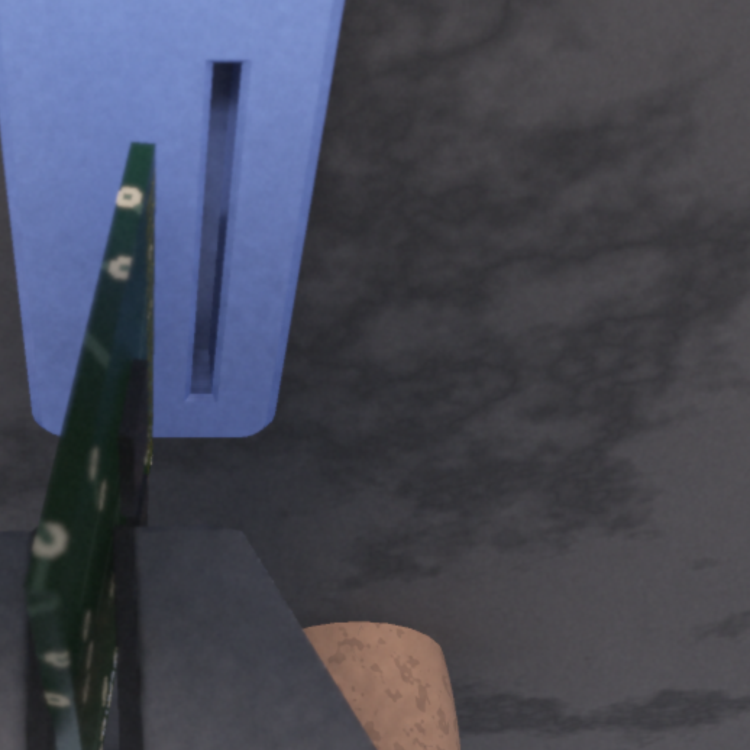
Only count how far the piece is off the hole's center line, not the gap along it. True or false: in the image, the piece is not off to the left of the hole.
False

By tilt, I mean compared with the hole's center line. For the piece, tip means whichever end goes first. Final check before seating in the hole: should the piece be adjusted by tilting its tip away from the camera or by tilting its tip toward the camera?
It should be adjusted by tilting its tip 2° away from the camera.

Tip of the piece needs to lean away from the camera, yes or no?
Yes

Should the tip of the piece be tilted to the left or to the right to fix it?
The tip should be tilted to the left.

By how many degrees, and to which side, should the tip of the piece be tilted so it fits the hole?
9° to the left

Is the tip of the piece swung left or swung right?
It's swung right.
